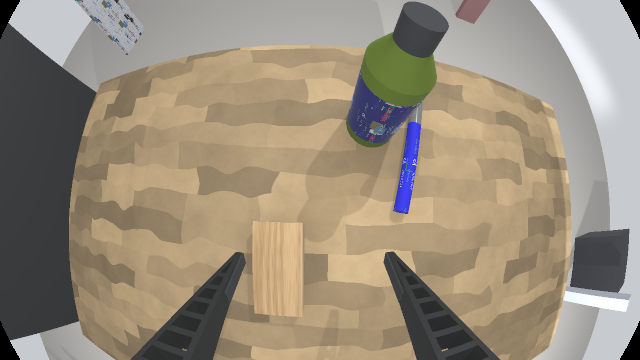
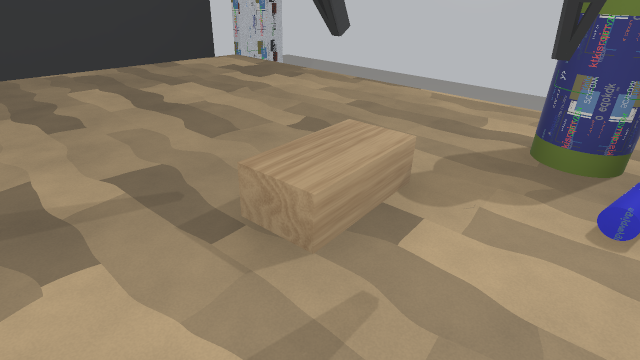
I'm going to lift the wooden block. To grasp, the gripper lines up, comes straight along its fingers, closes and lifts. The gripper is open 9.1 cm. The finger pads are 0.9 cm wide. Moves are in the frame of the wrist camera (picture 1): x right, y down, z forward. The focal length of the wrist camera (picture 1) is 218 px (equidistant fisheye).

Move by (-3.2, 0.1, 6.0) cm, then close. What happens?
It's held firmly, and lifts cleanly.
